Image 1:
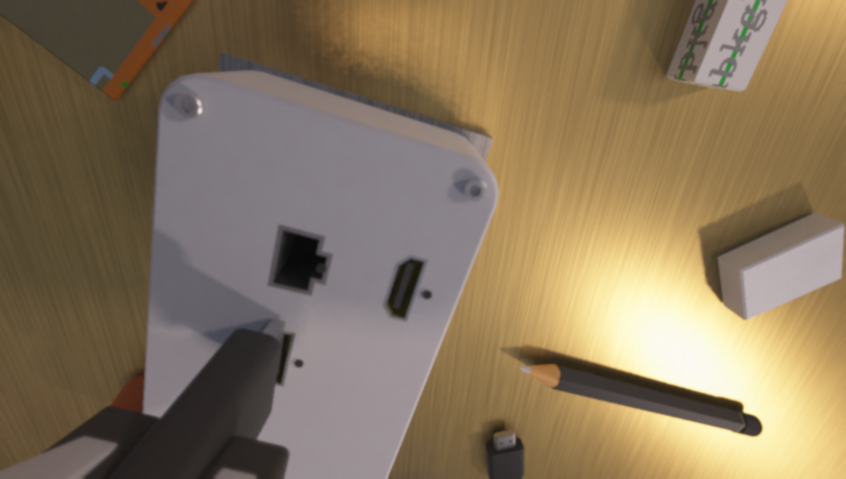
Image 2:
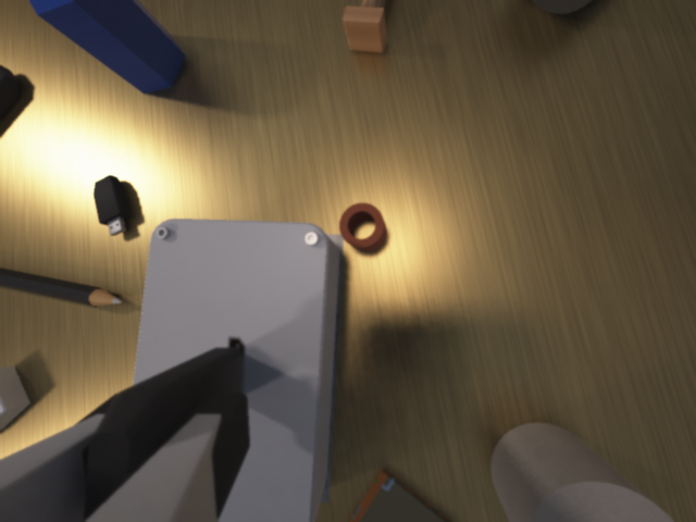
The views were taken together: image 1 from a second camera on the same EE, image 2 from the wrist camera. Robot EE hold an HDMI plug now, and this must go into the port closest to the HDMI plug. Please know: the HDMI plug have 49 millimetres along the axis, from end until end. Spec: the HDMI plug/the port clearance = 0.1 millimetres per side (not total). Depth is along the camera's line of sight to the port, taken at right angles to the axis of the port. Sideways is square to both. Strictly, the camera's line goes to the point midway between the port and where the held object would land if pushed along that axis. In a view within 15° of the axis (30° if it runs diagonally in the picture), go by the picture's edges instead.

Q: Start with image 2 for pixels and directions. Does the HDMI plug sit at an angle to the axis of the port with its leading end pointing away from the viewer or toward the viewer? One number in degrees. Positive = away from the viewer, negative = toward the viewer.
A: 5

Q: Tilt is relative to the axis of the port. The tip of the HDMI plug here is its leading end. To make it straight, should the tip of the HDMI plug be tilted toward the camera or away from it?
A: The tip should be tilted 5° toward the camera.

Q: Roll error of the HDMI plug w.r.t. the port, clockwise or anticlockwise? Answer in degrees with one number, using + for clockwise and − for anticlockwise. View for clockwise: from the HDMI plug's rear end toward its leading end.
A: -3

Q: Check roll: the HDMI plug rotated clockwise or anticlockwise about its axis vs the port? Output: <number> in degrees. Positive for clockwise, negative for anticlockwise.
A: -3

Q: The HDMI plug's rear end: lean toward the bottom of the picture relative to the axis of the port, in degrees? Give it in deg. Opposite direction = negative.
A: 3
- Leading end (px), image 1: [272, 344]
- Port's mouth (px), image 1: [275, 358]
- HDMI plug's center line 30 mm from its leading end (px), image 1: [190, 468]
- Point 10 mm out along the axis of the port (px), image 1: [260, 391]
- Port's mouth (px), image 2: [235, 362]
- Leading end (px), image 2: [237, 375]
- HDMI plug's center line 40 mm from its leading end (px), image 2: [149, 445]
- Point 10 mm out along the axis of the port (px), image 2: [217, 371]
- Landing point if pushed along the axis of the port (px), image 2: [238, 374]
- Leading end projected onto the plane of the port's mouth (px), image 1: [272, 343]

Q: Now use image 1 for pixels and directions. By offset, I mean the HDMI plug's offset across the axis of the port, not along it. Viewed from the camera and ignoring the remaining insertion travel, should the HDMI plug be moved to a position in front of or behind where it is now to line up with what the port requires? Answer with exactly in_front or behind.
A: behind

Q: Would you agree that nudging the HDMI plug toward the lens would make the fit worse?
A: Yes
